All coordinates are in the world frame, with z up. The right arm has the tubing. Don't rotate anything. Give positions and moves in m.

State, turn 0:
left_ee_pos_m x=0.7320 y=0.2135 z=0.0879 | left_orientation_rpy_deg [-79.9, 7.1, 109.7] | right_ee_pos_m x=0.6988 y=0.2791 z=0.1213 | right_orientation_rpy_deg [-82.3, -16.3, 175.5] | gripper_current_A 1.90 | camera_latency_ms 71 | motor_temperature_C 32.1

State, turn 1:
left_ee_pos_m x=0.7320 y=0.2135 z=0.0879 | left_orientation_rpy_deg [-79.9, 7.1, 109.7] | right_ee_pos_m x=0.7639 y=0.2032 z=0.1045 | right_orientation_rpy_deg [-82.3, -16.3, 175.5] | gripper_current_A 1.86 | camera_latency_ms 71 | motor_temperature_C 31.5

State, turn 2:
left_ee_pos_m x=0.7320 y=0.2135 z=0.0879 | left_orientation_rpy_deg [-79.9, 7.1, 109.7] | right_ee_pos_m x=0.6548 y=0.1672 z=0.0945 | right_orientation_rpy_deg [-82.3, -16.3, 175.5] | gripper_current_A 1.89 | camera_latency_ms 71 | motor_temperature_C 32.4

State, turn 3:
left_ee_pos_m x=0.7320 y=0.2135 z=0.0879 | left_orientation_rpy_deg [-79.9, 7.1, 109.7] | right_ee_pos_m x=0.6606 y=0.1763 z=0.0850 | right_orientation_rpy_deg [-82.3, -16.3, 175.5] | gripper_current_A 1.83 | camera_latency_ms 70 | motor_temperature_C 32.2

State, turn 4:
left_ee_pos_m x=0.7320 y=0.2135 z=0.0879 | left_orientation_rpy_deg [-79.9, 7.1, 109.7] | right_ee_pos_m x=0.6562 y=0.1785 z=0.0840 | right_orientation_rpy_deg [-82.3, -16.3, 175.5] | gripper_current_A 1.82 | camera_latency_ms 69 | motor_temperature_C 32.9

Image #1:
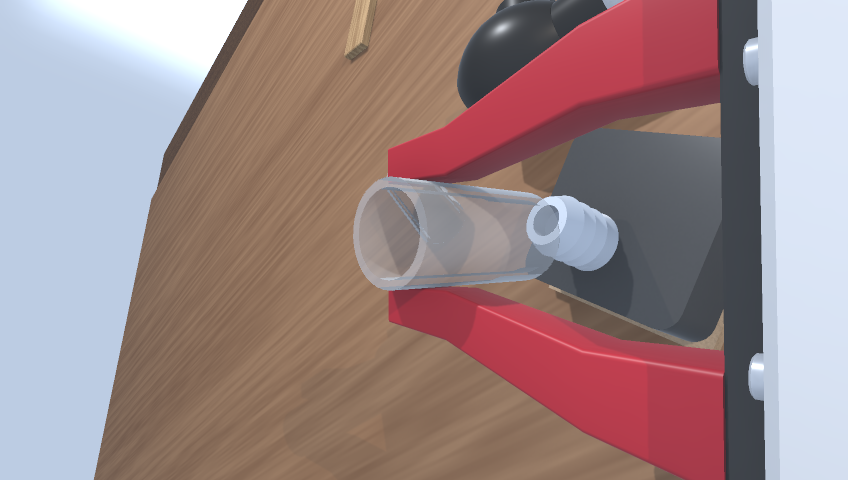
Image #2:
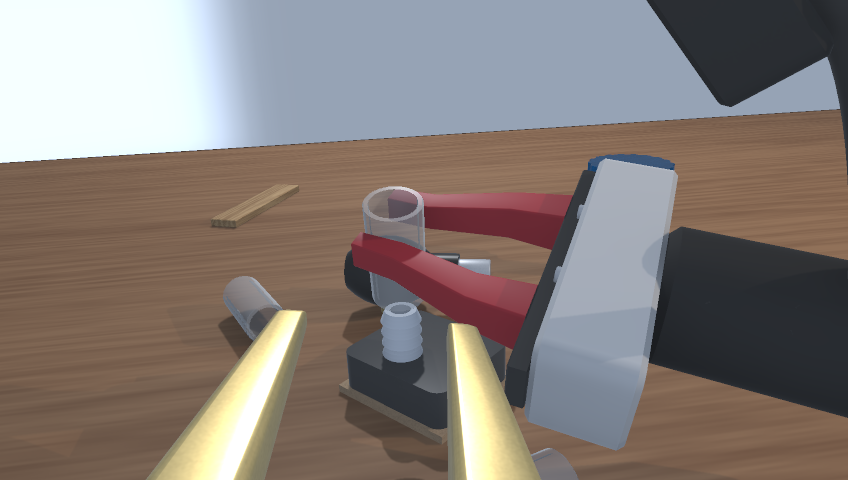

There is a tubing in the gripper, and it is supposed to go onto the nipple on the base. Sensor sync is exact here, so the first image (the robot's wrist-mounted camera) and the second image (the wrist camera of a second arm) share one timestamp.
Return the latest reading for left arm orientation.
[-79.9, 7.1, 109.7]
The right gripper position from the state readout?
x=0.6562 y=0.1785 z=0.0840
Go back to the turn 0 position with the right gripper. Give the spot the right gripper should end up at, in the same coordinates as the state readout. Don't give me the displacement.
x=0.6988 y=0.2791 z=0.1213
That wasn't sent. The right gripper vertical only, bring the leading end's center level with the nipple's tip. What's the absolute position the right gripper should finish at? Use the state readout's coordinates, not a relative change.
x=0.6562 y=0.1785 z=0.0718
